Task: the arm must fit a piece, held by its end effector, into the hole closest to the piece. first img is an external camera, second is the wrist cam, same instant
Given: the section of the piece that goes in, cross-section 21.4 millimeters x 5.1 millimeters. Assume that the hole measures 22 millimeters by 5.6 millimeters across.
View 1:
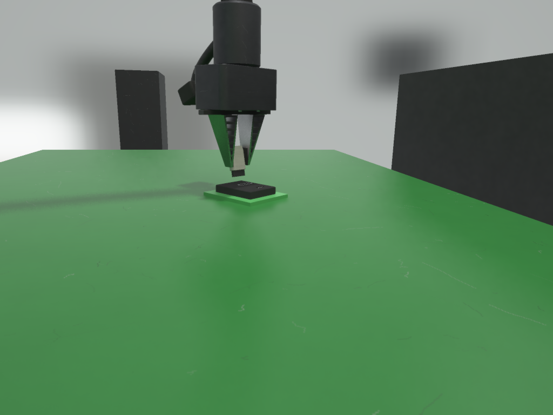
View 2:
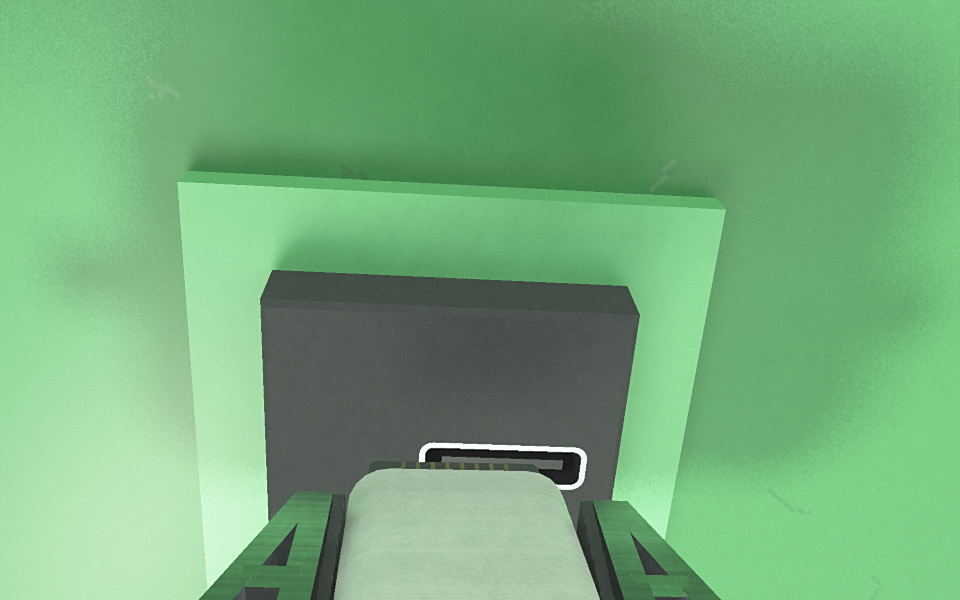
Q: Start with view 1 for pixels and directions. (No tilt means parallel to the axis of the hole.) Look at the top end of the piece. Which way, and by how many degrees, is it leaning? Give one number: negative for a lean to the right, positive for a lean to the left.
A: +7°
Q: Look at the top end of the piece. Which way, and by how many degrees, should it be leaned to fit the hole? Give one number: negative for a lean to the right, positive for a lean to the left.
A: -7°
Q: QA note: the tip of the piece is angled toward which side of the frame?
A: Right
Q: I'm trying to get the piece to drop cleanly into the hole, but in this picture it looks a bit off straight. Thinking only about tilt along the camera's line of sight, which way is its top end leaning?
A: Away from the camera
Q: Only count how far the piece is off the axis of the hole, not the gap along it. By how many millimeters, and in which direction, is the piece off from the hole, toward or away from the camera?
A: 1.3 mm toward the camera
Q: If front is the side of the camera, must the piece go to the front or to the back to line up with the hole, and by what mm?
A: To the back, 1.3 mm.
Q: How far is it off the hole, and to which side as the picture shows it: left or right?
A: 8.9 mm to the left
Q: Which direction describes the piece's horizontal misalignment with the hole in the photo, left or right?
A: Left
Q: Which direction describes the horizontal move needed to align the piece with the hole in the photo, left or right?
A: Right
